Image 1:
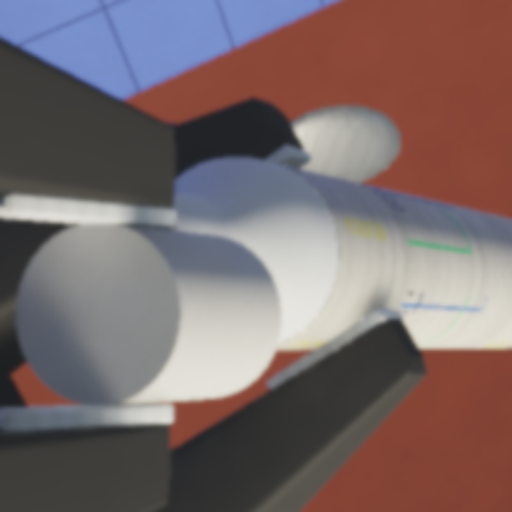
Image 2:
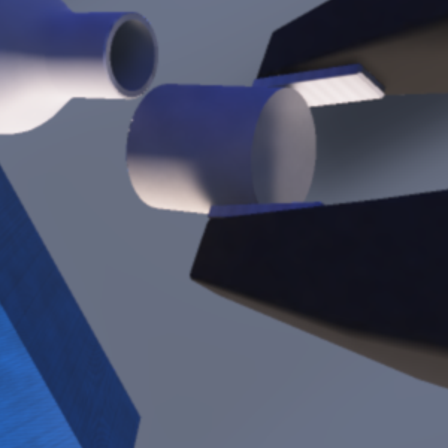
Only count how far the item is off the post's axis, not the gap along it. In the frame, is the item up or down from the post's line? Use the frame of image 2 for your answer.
It's down from the line in the frame.
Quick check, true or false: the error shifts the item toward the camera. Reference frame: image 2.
False
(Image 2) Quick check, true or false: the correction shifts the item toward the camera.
True
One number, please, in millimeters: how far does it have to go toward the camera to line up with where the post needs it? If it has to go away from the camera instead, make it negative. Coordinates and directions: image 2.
+5 mm
